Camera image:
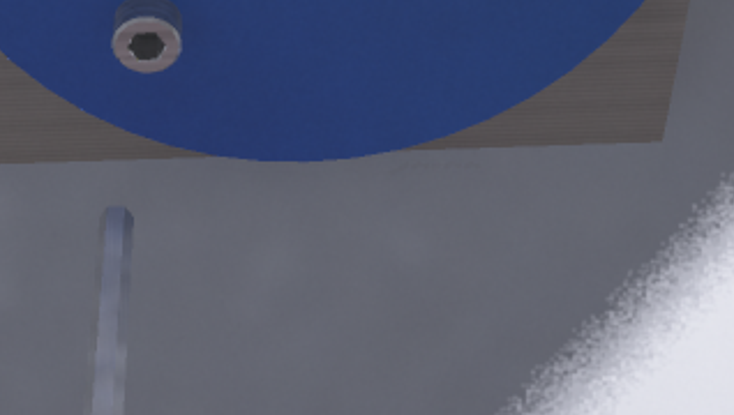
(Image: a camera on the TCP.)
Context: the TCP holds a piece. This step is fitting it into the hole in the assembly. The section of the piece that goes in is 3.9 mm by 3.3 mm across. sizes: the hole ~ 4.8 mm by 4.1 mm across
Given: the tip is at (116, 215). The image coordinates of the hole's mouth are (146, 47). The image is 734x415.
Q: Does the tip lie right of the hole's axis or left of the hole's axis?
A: left
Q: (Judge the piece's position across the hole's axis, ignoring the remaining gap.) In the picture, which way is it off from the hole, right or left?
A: left
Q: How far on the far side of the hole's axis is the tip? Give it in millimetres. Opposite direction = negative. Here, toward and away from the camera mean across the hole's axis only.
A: +4
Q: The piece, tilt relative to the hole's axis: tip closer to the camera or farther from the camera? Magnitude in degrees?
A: 0°
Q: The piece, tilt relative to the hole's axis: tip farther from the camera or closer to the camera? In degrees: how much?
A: 0°
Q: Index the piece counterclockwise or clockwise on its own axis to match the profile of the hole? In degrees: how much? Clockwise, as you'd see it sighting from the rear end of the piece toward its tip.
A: counterclockwise, 3°
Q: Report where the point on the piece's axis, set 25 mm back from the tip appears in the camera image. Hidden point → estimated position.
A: (104, 393)
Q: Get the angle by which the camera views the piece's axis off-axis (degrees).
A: 43°
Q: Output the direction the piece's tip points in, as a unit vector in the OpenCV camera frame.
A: [0.00, -0.58, 0.82]
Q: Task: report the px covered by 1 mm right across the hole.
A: 8.0
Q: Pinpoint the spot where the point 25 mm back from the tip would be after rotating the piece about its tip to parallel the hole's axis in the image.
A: (104, 393)
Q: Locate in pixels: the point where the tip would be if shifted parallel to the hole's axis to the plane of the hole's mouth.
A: (126, 74)
